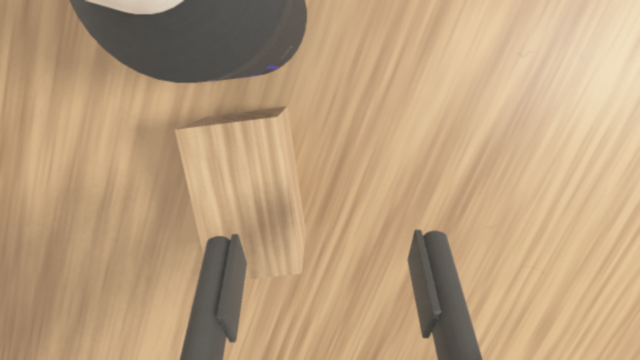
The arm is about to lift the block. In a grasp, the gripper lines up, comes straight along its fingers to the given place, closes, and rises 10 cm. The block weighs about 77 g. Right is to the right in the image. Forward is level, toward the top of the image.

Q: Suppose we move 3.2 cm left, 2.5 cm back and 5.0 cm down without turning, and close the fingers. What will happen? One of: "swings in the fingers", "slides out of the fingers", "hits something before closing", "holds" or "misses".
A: holds

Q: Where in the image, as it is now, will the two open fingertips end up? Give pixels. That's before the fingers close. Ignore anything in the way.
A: (194, 250) and (306, 247)

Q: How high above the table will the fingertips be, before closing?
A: 4.4 cm

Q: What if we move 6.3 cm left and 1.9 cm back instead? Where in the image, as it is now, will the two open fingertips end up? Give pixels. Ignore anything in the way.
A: (41, 302) and (199, 299)

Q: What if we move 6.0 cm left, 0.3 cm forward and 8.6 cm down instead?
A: (158, 167) and (255, 165)

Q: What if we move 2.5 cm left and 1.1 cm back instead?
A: (162, 280) and (325, 276)

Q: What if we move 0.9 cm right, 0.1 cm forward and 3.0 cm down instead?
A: (284, 209) and (418, 206)
